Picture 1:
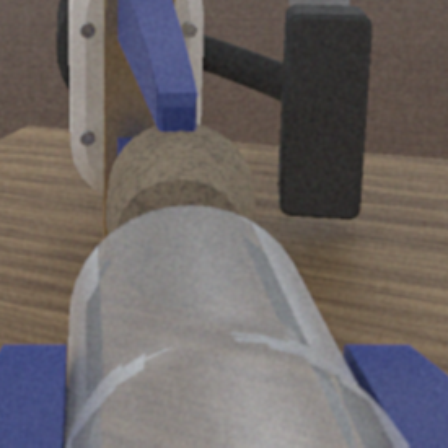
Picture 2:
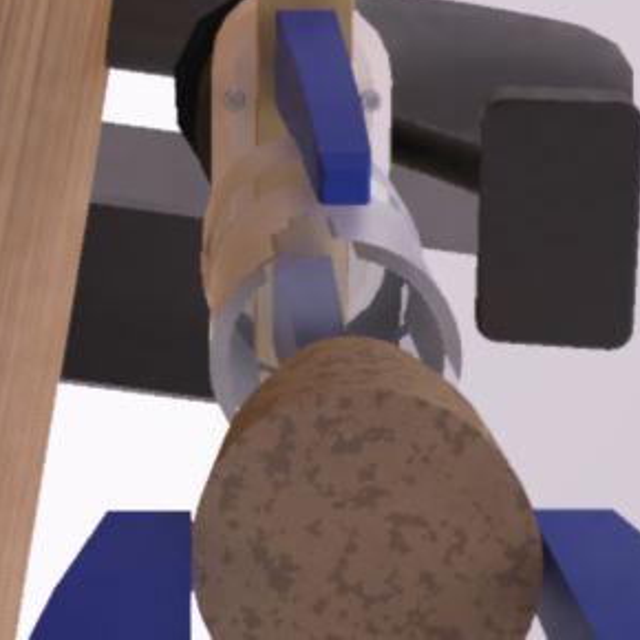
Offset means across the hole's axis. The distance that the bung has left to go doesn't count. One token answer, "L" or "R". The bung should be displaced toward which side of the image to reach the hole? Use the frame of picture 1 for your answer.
L

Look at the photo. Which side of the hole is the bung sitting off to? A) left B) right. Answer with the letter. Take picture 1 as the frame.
B

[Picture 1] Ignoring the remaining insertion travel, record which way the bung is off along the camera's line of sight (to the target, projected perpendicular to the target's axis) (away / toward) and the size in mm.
Away, 1.1 mm

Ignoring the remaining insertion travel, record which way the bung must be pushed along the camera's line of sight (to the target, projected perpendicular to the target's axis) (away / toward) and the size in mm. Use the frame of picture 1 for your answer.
Toward, 1.1 mm

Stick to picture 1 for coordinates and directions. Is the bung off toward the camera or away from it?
away

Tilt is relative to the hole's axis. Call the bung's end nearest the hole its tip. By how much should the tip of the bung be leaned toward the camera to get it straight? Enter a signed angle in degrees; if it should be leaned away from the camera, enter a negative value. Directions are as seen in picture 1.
-6°

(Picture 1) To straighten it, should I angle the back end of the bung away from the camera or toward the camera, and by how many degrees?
Toward the camera, 6 degrees

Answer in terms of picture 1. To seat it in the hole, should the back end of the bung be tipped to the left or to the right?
left
